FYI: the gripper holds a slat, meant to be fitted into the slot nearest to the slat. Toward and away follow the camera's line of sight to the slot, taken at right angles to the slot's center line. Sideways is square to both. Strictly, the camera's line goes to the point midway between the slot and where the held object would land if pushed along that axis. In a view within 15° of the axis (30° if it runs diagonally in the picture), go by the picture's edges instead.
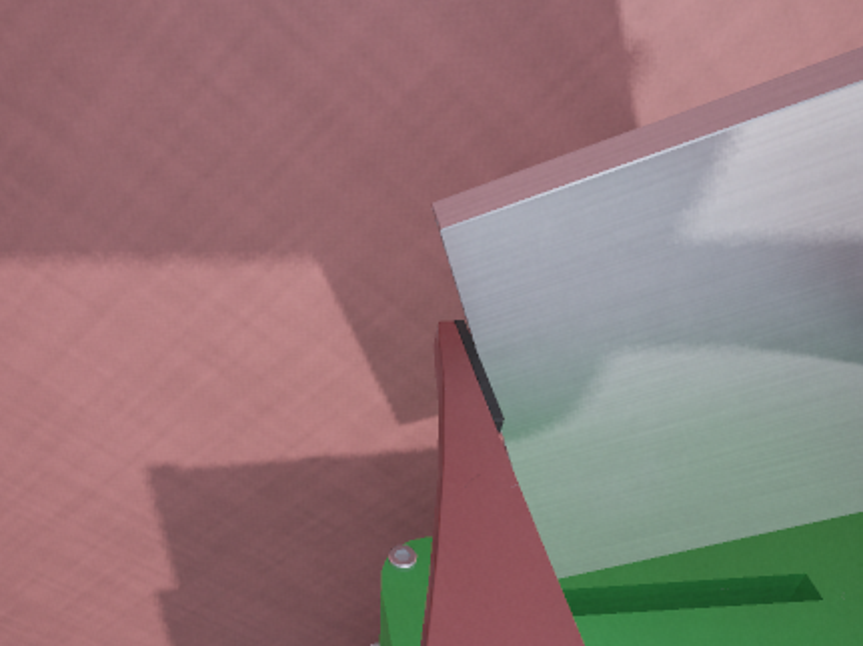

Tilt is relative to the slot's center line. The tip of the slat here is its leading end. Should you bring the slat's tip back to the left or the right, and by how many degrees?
The left, 10°
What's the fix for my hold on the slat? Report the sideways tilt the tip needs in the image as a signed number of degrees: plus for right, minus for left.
-10°
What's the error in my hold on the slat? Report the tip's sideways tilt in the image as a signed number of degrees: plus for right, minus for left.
10°
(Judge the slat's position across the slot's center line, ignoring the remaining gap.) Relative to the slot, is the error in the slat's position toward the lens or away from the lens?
Away from the lens
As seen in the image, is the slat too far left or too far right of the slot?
Too far left
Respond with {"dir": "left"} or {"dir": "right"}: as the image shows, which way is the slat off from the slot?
{"dir": "left"}
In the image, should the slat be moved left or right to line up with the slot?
Right
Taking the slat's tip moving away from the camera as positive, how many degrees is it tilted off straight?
15°
